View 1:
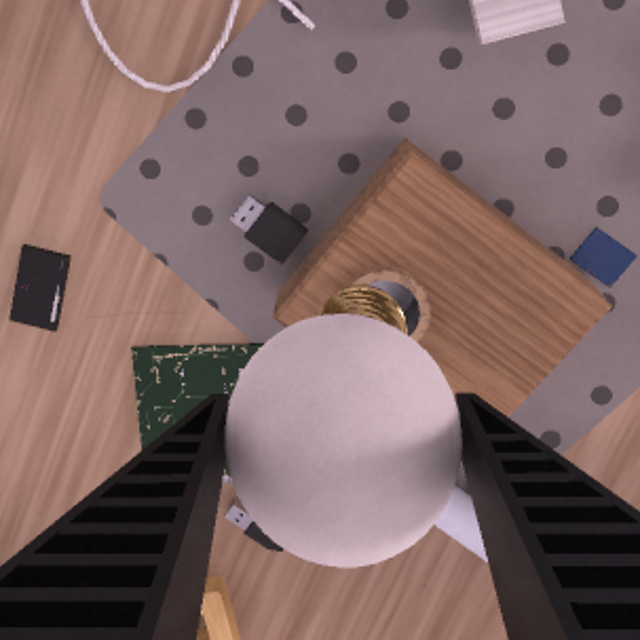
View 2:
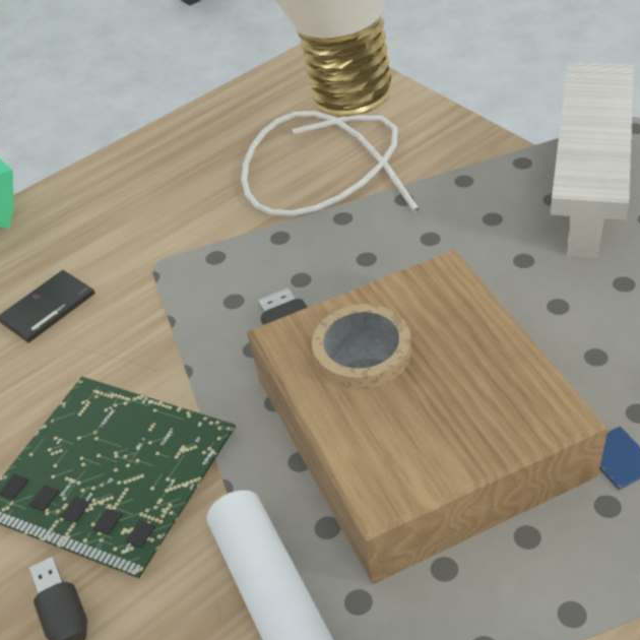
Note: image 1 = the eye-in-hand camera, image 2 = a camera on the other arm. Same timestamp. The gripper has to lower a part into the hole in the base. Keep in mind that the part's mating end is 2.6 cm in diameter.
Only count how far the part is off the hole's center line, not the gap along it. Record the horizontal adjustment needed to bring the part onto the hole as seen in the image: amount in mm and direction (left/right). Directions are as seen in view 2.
6.1 mm left
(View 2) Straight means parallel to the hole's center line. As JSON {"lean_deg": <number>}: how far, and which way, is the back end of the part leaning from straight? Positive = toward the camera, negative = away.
{"lean_deg": -3}
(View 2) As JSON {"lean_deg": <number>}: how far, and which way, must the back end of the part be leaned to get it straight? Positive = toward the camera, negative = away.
{"lean_deg": 3}
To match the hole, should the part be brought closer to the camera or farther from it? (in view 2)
Closer
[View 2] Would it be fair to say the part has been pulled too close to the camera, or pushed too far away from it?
pushed
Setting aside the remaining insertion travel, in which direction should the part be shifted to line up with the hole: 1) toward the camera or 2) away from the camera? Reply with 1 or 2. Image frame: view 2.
1
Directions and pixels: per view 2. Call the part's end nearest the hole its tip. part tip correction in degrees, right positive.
-4
